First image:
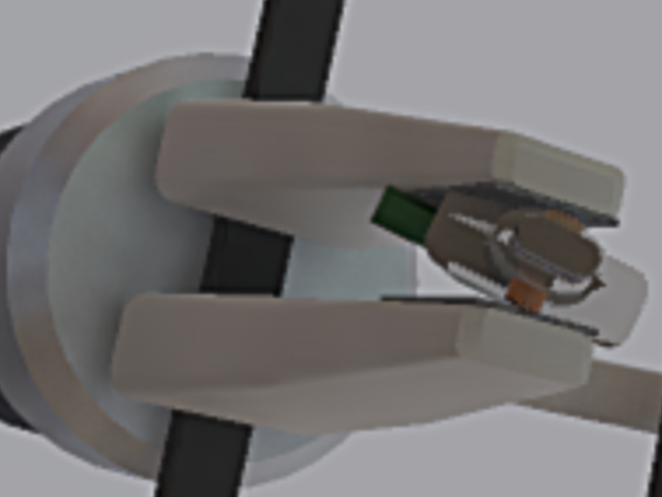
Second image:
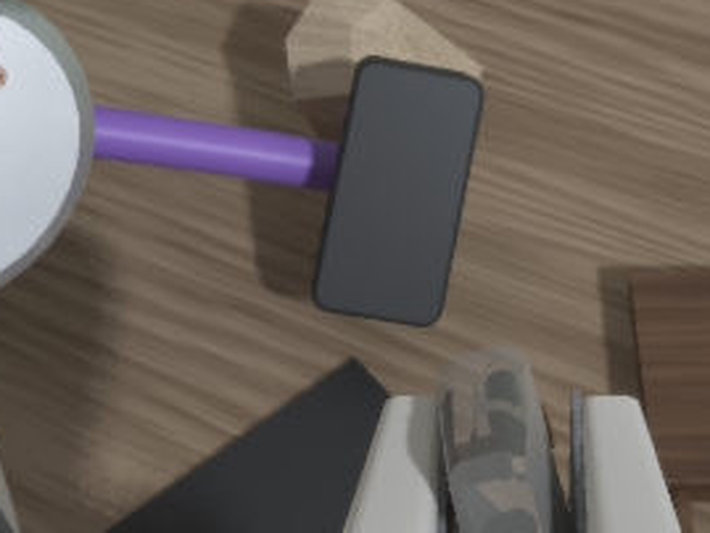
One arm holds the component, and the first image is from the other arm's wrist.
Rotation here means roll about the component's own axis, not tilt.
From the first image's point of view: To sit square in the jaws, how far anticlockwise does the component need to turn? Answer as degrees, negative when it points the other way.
15

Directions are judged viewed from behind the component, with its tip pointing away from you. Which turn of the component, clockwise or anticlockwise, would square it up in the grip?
clockwise

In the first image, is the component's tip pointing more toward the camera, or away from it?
toward
